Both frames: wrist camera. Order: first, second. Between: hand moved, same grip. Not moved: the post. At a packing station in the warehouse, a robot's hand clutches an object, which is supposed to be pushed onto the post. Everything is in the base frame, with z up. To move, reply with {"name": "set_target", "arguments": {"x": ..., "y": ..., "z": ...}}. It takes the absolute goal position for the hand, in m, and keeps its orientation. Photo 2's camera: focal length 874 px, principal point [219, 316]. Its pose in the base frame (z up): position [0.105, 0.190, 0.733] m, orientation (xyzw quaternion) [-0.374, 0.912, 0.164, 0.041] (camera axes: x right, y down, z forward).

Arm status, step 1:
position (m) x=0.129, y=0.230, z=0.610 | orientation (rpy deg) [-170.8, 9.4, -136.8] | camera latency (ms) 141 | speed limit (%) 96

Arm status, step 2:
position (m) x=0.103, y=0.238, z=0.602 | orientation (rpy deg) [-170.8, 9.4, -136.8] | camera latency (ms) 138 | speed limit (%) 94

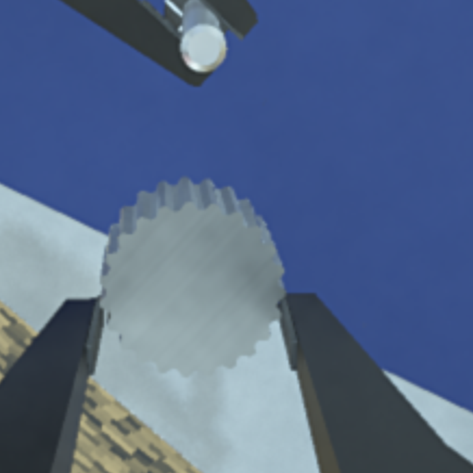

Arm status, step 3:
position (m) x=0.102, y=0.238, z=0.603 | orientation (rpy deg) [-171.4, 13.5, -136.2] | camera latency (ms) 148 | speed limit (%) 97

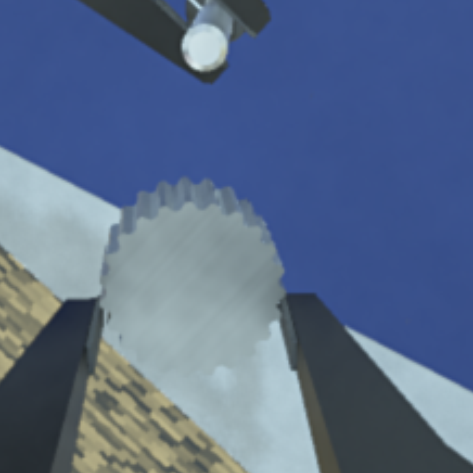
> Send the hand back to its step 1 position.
{"name": "set_target", "arguments": {"x": 0.129, "y": 0.230, "z": 0.610}}

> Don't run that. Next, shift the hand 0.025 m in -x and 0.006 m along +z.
{"name": "set_target", "arguments": {"x": 0.077, "y": 0.238, "z": 0.609}}
